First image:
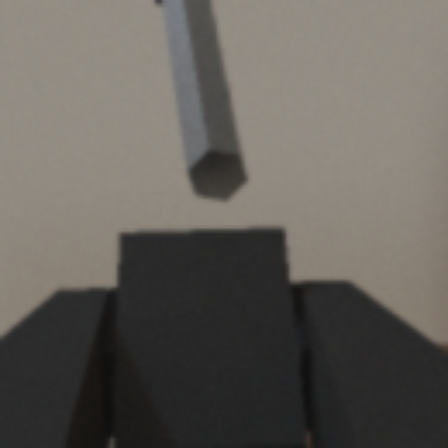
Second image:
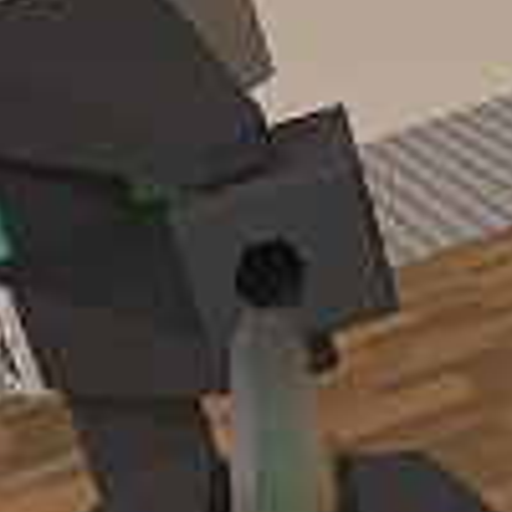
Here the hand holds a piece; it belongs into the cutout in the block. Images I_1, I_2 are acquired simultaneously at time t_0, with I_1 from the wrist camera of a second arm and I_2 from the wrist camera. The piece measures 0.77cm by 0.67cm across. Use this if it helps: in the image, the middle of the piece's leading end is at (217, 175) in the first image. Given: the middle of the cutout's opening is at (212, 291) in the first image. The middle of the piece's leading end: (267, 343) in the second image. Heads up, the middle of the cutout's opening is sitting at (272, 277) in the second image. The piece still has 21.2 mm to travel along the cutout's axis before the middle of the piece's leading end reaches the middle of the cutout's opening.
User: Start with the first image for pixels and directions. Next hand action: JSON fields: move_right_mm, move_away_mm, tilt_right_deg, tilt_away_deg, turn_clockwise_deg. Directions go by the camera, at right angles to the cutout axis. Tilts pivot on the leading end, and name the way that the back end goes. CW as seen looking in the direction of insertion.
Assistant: {"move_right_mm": -1.2, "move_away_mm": 1.1, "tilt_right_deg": 4, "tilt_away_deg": -2, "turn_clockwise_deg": -15}
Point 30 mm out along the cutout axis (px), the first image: (206, 144)
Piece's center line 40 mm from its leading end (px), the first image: (191, 25)
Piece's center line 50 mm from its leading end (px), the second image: (278, 469)
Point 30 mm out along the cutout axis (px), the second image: (275, 352)
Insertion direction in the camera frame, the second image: [-0.05, -0.43, 0.90]
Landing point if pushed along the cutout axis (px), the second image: (266, 290)
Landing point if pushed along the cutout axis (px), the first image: (223, 282)
